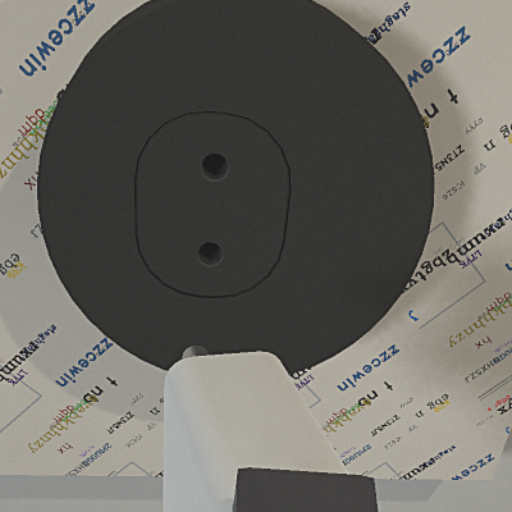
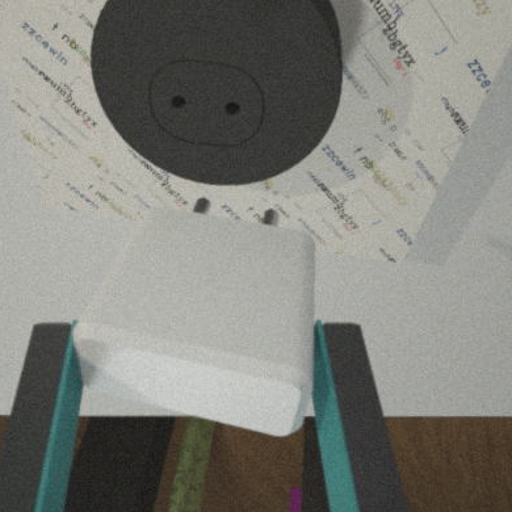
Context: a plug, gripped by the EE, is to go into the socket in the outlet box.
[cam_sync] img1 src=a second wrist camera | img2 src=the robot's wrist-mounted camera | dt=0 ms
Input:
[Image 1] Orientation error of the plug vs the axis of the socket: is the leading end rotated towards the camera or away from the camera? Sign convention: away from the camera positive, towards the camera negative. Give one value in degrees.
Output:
1

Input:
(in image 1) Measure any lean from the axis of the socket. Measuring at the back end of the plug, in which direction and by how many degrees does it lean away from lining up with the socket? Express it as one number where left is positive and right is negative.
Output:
-12°

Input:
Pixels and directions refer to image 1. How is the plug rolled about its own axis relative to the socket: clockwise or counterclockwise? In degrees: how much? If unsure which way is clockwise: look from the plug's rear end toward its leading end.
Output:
0°

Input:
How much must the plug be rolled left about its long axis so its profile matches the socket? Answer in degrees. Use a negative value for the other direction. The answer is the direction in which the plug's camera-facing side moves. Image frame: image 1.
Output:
0

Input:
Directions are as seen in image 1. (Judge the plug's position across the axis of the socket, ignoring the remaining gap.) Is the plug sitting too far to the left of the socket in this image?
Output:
Yes

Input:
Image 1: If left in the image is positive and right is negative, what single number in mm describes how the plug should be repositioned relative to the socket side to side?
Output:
-5.4 mm

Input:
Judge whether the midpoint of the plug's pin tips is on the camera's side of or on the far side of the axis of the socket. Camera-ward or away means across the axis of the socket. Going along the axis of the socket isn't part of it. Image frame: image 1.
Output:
far side

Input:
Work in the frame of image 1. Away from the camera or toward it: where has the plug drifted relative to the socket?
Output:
Away from it
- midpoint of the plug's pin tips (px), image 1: [192, 401]
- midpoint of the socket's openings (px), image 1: [212, 212]
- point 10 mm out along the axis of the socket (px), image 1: [214, 230]
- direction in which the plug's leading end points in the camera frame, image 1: [-0.30, -0.57, 0.77]
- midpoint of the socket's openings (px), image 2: [205, 106]
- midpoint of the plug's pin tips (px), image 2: [237, 209]
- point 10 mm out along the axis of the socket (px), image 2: [199, 121]
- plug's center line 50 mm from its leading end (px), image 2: [196, 345]
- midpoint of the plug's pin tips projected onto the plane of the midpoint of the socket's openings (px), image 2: [256, 122]
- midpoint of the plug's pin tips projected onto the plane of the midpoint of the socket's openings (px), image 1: [191, 287]

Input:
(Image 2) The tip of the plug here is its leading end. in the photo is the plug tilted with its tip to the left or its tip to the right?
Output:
right
